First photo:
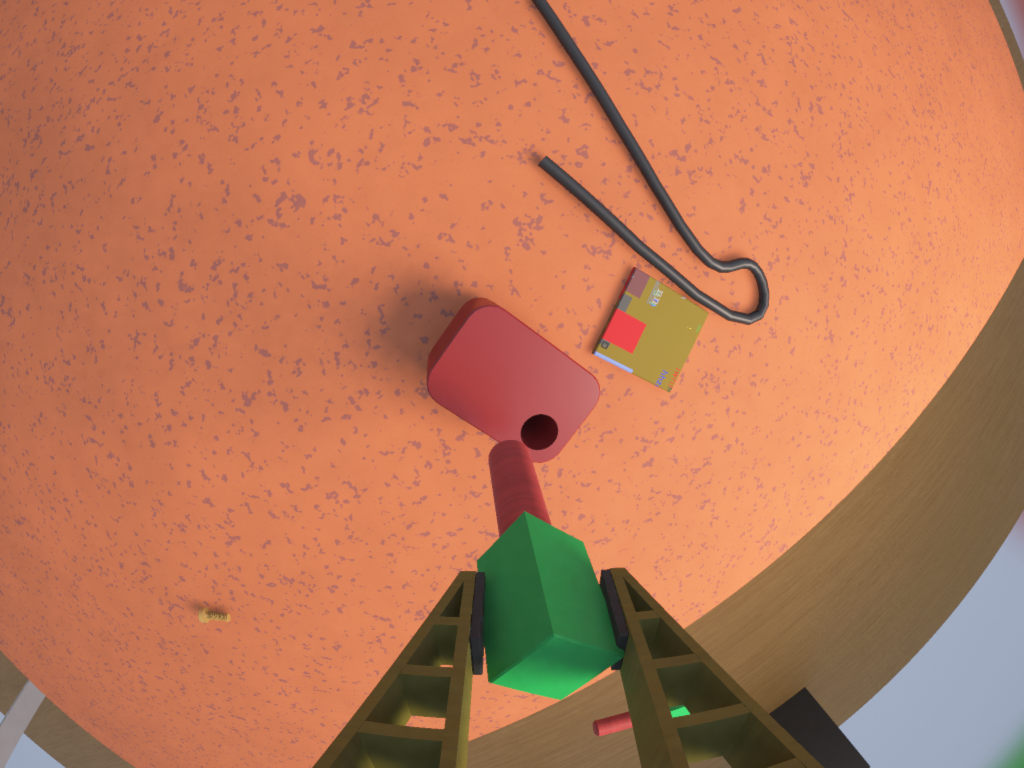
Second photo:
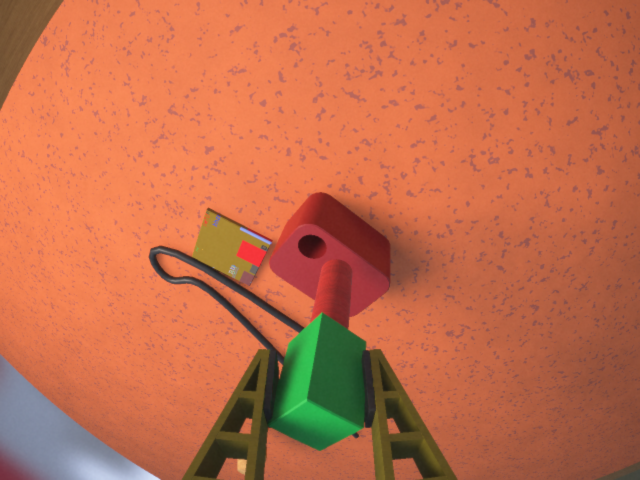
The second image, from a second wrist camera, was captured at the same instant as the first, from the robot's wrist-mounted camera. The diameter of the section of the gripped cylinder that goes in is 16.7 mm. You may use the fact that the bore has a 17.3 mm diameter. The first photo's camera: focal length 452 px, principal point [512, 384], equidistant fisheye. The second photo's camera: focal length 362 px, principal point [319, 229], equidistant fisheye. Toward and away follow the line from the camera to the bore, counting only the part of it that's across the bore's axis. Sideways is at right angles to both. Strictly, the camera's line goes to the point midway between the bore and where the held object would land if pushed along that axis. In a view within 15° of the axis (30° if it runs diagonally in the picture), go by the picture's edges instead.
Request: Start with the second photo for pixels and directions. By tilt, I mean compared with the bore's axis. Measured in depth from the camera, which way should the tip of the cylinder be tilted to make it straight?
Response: Toward the camera
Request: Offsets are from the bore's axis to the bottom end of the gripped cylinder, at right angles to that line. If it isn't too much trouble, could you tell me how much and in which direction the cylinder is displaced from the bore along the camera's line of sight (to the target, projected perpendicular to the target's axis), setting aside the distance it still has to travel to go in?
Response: 4.1 mm toward the camera
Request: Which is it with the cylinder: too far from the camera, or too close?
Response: Too close to the camera, 4.1 mm.
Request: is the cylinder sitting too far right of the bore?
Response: yes
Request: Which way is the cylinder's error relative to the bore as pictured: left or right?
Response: Right
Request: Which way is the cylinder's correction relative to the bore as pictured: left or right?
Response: Left
